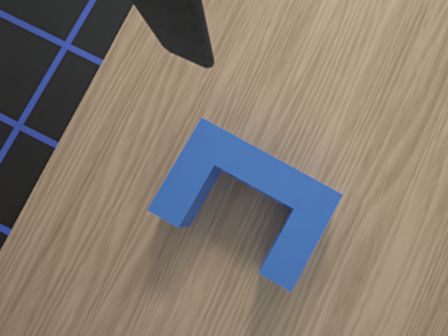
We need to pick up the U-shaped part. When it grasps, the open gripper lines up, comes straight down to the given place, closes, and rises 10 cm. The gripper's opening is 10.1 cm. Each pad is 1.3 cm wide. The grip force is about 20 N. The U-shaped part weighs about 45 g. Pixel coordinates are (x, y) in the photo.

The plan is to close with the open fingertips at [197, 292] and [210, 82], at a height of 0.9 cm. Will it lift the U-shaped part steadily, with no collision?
Yes.
